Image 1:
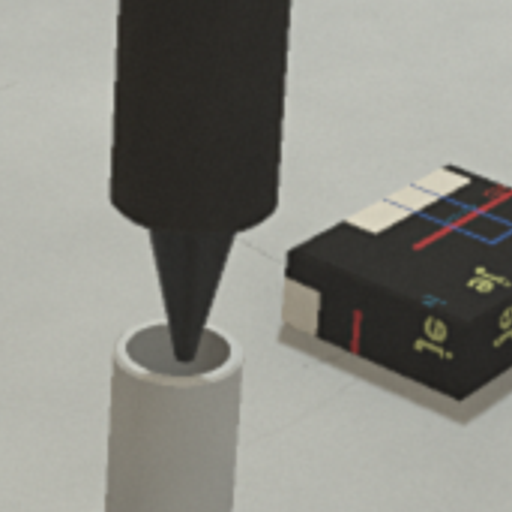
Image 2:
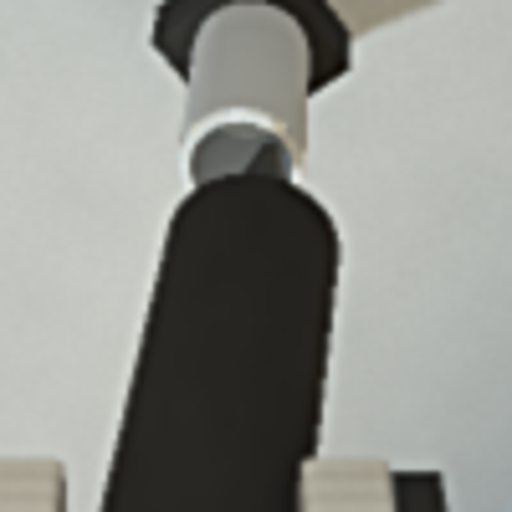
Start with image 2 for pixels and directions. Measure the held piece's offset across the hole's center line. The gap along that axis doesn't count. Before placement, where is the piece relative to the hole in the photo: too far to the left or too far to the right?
It's too far to the right.

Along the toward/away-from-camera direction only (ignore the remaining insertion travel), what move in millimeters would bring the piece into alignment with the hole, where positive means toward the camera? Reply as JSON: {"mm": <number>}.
{"mm": -3}

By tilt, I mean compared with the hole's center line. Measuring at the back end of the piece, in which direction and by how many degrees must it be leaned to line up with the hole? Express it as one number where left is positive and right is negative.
-3.3°

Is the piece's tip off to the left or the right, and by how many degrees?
The right, 3.3°

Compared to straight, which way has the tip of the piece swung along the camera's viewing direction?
Toward the camera

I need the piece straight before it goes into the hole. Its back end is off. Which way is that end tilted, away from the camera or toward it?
Away from the camera.

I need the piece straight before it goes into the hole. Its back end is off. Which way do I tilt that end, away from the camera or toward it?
Toward the camera.
